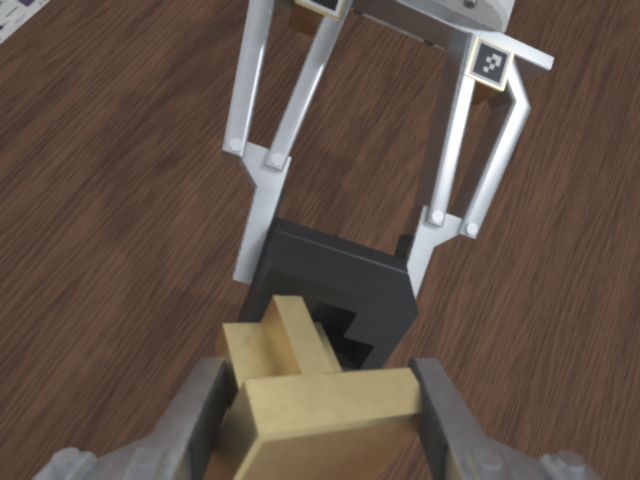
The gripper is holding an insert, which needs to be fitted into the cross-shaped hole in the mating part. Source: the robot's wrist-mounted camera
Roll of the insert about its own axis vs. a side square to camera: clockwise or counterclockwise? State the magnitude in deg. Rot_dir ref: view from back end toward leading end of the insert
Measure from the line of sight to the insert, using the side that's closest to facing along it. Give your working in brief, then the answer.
Across its leading end, its midline runs from (220, 332) to (312, 330)
Square to the camera, that would run from (220, 349) to (315, 314)
So it's rolled about 30° clockwise
Answer: clockwise, 30°
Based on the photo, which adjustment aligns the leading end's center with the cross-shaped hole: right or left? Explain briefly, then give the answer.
Leading end at (269, 331), cross-shaped hole at (317, 344)
Gap along the axis ≈ 7.8 mm
Pushed straight in, it lands at (271, 313)
Its miss has a component of 48.0 px left
Scale that way ≈ 3.01 px/mm
Offset = 48.0 / 3.01 = 15.9 mm
Answer: right
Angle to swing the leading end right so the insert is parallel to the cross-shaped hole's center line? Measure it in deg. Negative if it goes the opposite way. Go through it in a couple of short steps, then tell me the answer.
Leading end at (269, 331)
30 mm back along its center line: (298, 419)
If it were straight, that would be at (257, 416)
The difference has a component of 41.0 px right
At about 3.86 px/mm, that's 41.0 / 3.86 = 10.6 mm
Its back end leans asin(10.6 / 30) = 21° that way, so its leading end points left
Answer: +21
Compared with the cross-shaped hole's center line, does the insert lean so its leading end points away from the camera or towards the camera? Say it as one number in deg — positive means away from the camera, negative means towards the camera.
-7
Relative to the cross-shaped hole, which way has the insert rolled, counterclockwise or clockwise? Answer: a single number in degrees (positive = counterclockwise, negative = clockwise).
-1
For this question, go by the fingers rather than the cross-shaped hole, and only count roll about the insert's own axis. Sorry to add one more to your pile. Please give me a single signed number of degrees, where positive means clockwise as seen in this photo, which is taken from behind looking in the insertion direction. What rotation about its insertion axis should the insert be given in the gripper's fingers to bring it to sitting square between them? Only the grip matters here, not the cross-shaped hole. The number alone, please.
-23
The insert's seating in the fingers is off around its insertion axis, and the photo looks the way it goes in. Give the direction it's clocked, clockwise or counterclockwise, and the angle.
clockwise, 23°
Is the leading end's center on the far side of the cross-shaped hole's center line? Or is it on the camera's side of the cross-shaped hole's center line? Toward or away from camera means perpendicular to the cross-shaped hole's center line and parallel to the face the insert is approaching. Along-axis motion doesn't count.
camera's side
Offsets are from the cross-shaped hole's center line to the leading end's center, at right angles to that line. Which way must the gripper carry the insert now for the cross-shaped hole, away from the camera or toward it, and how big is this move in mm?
Away from the camera, 13.1 mm.
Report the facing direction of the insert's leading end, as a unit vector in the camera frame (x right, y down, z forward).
[-0.34, -0.63, 0.69]
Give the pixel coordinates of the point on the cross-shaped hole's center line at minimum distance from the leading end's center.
(317, 362)
